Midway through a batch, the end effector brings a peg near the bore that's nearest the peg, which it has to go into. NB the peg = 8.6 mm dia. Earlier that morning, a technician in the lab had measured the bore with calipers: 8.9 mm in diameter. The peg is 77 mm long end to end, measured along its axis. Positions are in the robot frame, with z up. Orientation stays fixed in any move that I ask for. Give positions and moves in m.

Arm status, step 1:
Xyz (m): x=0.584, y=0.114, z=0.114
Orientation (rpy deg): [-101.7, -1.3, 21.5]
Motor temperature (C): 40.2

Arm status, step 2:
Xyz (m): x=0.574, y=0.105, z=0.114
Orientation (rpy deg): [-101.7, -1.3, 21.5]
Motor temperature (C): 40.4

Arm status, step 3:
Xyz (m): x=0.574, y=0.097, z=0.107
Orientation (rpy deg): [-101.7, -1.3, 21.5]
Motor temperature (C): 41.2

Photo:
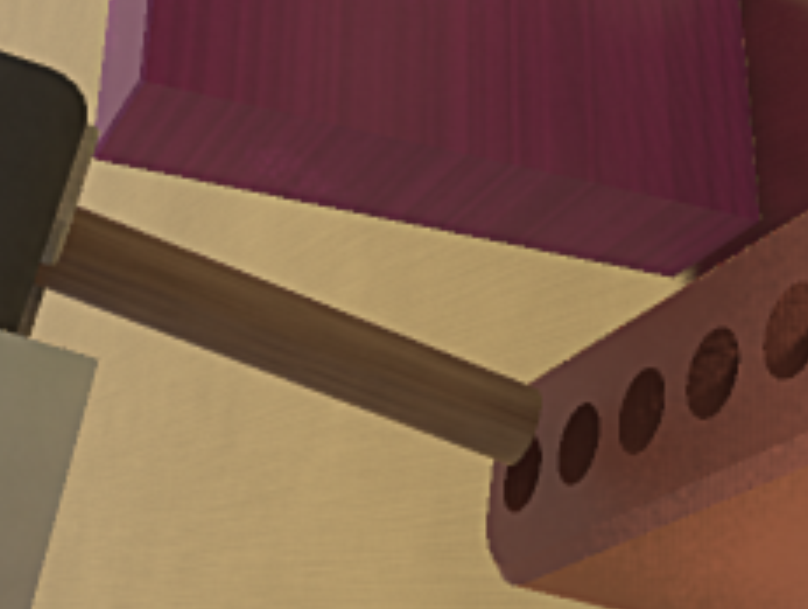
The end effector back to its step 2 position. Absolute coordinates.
x=0.574, y=0.105, z=0.114
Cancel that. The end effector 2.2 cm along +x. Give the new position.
x=0.596, y=0.097, z=0.107
